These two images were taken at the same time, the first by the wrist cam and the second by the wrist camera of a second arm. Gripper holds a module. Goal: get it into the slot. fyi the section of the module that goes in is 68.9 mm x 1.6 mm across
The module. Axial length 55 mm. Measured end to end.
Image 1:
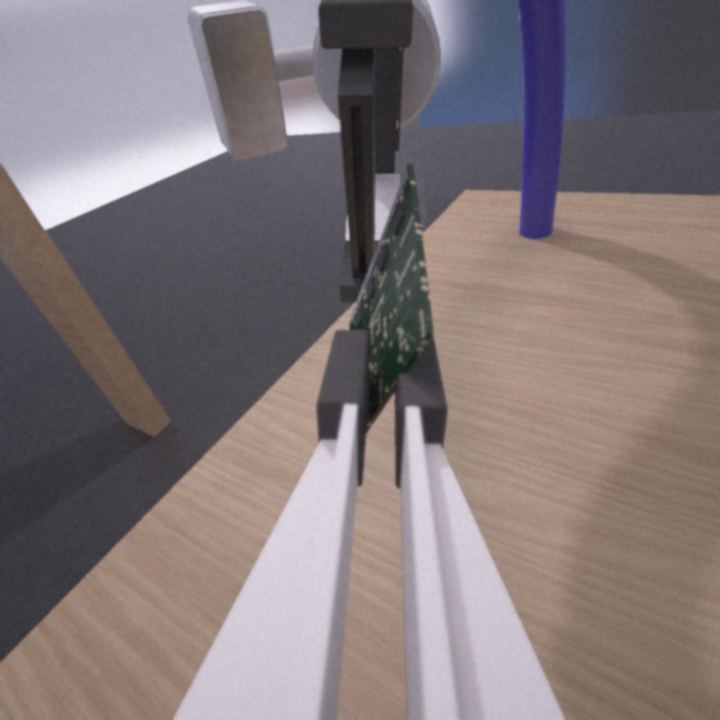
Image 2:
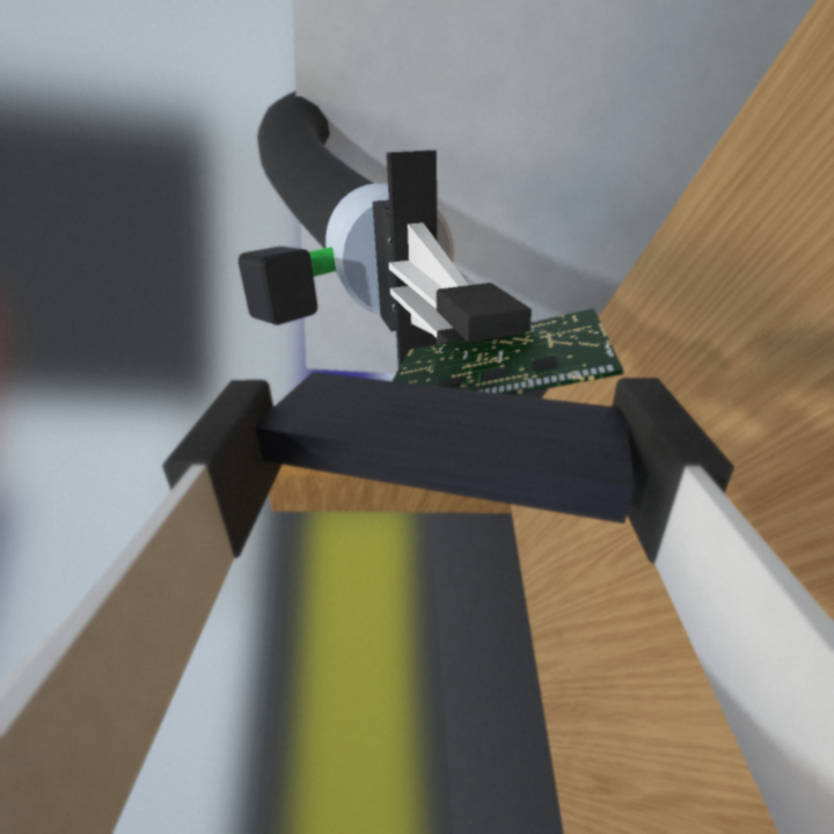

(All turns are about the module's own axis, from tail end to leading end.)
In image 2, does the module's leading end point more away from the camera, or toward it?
toward
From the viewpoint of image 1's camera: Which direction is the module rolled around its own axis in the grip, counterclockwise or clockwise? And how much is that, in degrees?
clockwise, 16°
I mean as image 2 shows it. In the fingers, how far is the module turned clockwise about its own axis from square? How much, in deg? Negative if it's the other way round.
-16
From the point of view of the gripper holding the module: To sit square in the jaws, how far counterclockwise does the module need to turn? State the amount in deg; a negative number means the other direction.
16
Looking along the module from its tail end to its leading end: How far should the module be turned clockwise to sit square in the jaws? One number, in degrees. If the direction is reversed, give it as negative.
-16
